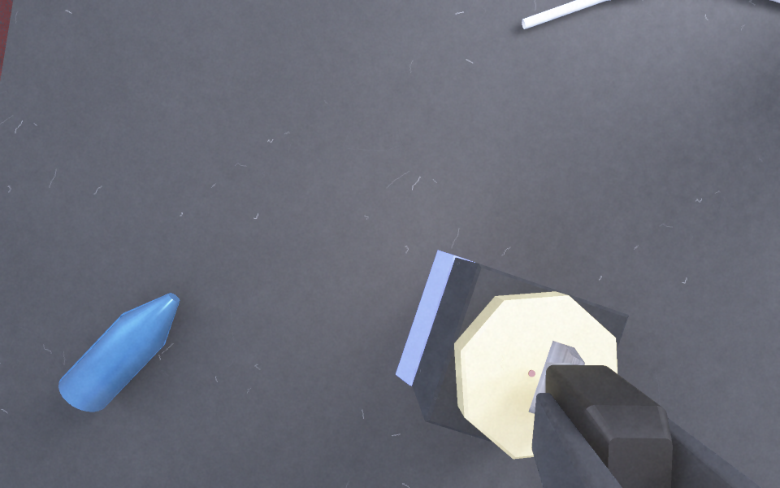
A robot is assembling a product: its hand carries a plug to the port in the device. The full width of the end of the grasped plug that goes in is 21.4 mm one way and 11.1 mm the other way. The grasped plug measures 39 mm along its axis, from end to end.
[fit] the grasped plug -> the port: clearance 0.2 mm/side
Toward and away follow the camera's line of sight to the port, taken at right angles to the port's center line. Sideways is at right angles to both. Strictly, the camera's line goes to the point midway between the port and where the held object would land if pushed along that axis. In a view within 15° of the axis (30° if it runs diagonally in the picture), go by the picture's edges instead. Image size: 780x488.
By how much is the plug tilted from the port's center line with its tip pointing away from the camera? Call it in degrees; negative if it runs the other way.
3
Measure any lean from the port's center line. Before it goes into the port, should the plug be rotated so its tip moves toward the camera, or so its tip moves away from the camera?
It should be rotated so its tip moves toward the camera.
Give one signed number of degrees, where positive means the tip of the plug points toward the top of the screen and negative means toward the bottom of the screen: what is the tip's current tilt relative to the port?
5
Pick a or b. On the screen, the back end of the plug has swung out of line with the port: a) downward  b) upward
a
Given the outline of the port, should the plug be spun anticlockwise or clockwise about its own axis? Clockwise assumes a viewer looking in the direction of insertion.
Clockwise
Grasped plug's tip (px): (564, 400)
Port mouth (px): (558, 382)
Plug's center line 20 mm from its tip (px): (595, 436)
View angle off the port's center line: 30 deg
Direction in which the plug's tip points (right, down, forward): [0.03, -0.06, 1.00]
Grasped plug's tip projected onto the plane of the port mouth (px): (554, 392)
